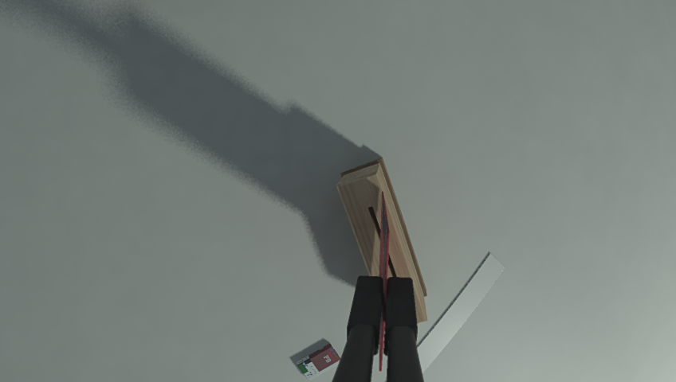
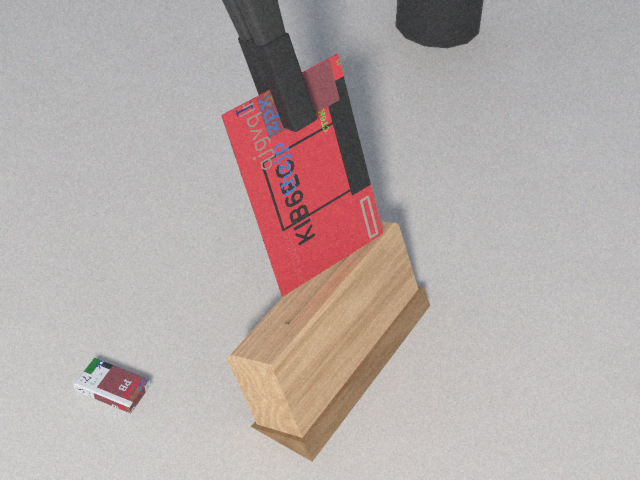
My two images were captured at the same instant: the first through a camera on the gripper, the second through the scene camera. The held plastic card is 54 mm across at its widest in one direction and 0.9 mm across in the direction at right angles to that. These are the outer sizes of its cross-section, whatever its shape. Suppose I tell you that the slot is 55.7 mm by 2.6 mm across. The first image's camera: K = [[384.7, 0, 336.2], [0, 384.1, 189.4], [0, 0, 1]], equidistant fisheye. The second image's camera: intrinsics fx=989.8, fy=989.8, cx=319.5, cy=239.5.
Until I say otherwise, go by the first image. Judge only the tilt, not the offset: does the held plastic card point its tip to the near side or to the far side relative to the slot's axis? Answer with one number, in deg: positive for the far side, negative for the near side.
2
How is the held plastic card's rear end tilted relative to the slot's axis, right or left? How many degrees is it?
right, 2 degrees
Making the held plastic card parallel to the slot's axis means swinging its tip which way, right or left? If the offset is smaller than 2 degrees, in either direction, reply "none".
right
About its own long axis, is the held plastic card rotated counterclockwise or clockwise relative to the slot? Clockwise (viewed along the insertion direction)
clockwise
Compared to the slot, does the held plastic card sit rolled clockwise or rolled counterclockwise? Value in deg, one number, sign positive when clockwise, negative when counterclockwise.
20
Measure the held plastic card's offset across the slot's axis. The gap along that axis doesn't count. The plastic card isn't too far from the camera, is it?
No, it isn't.
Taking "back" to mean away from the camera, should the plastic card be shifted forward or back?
back
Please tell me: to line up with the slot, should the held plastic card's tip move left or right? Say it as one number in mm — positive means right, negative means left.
3.3
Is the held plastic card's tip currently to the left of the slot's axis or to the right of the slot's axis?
left
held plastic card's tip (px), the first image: (381, 239)
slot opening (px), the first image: (386, 252)
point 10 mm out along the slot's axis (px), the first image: (385, 258)
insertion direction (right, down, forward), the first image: [0.14, -0.19, 0.97]
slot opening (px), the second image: (323, 281)
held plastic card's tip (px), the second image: (333, 264)
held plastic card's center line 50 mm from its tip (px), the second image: (304, 164)
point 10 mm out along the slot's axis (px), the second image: (316, 262)
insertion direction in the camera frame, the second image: [0.29, 0.80, 0.53]
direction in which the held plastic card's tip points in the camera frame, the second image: [0.24, 0.80, 0.55]
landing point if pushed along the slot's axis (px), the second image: (335, 268)
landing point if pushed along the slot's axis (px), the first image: (381, 237)
